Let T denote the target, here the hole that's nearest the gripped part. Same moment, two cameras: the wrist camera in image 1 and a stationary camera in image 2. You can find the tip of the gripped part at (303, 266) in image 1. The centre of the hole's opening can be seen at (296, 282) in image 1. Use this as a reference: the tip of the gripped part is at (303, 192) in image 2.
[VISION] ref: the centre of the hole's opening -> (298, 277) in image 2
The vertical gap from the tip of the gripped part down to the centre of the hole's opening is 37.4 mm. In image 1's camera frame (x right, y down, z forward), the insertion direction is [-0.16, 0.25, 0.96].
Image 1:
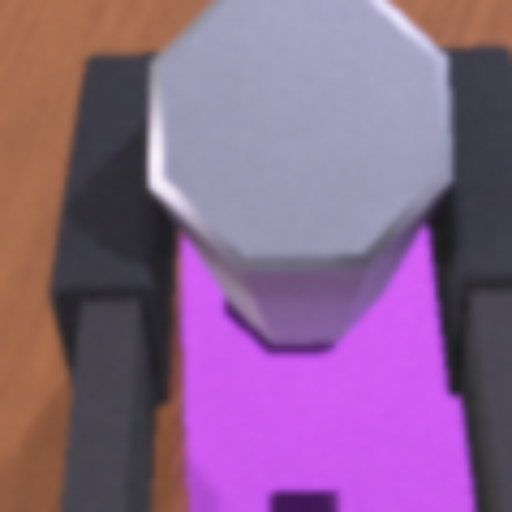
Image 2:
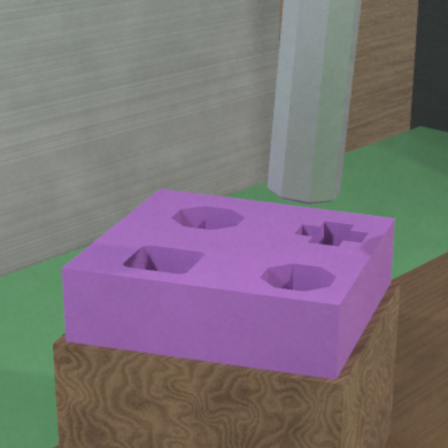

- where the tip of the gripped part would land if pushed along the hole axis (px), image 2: (300, 276)
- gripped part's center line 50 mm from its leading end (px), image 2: (315, 72)

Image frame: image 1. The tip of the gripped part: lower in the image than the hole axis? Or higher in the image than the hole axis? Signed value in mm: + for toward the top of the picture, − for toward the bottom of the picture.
-1.0

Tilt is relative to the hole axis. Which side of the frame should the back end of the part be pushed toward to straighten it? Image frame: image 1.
Right

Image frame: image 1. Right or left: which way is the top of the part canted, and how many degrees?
Left, 4 degrees

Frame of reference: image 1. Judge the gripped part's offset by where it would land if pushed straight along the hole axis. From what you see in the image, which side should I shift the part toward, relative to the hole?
The right

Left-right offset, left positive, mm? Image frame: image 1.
0.8 mm
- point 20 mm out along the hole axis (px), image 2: (299, 232)
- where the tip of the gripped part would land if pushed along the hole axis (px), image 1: (292, 286)
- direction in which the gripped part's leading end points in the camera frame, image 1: [-0.10, 0.25, 0.96]
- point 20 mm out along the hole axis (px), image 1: (302, 271)
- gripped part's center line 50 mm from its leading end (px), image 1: (302, 227)
